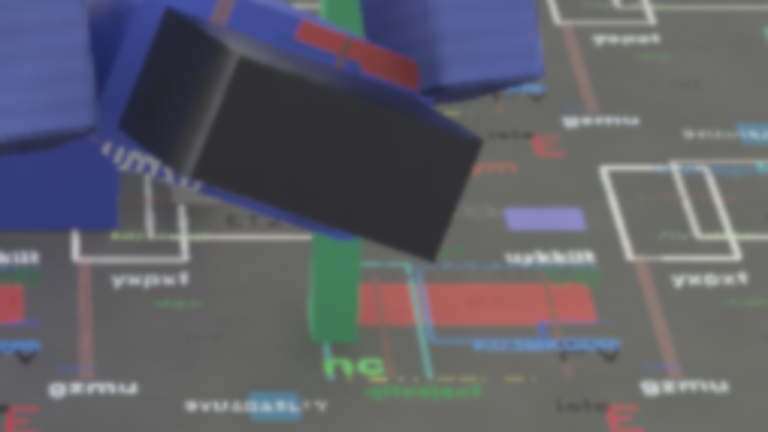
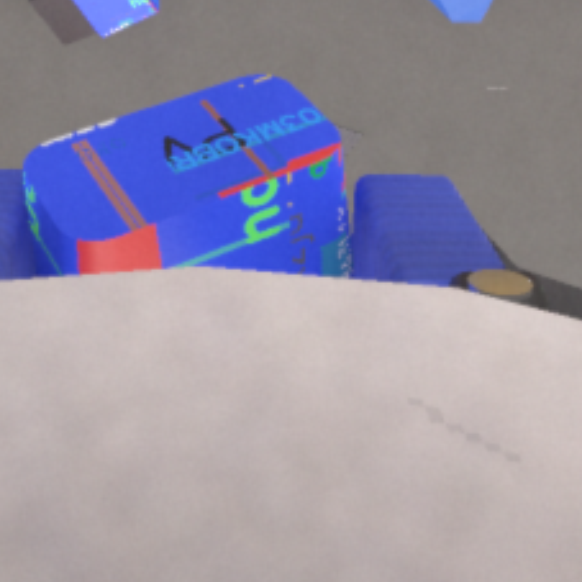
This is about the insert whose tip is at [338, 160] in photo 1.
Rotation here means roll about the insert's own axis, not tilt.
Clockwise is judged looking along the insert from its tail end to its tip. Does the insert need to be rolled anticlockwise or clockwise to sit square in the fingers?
clockwise
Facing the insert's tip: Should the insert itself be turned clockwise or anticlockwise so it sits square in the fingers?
anticlockwise
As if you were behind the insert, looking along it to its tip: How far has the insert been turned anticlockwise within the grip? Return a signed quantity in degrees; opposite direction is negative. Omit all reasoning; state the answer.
26
